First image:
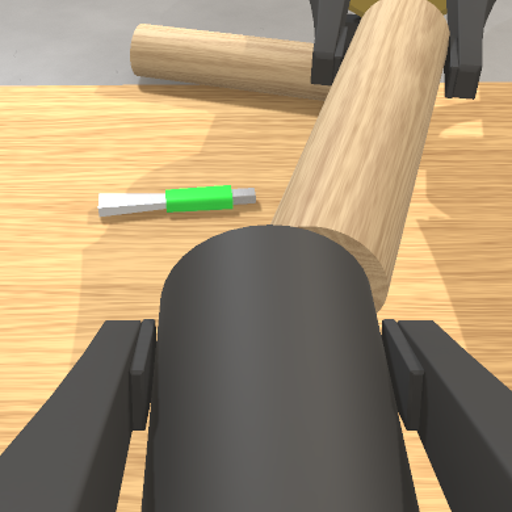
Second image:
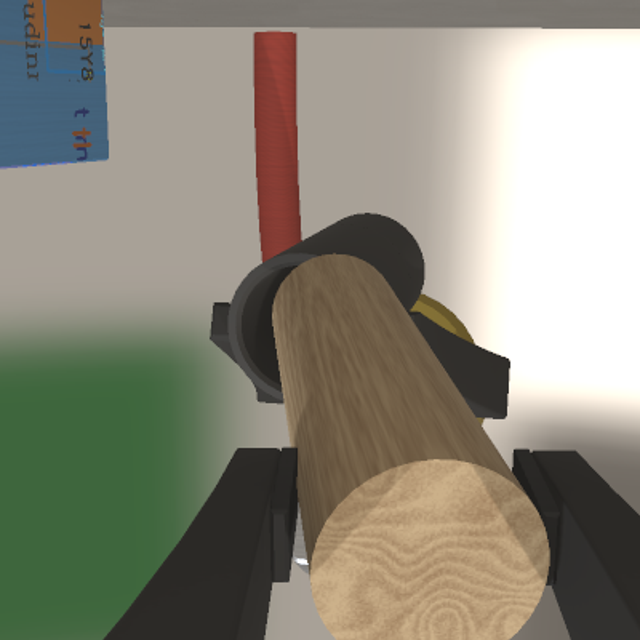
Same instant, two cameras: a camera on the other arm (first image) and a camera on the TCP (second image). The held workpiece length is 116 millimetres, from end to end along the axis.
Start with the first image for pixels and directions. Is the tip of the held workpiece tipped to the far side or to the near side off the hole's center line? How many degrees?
far side, 1°

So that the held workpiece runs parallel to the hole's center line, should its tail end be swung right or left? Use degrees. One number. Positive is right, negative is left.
-19

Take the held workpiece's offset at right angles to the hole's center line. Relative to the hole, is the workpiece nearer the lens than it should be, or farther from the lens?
Farther

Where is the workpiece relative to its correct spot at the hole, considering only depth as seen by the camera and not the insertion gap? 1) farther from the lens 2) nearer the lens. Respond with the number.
1
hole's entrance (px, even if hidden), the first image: (265, 308)
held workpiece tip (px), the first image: (319, 279)
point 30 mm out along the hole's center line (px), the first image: (260, 215)
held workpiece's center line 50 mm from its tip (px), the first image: (363, 152)
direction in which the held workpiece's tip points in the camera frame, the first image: [-0.31, 0.64, -0.70]
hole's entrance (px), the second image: (301, 330)
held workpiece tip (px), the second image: (334, 315)
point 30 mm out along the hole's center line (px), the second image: (269, 360)
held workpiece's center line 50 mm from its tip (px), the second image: (361, 386)
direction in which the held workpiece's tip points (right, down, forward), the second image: [-0.09, -0.32, 0.94]
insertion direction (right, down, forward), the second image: [0.23, -0.26, 0.94]
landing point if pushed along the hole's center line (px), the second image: (350, 299)
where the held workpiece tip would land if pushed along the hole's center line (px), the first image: (328, 341)

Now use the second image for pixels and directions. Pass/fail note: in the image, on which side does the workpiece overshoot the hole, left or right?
Right

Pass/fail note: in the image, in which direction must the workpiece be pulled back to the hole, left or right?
Left
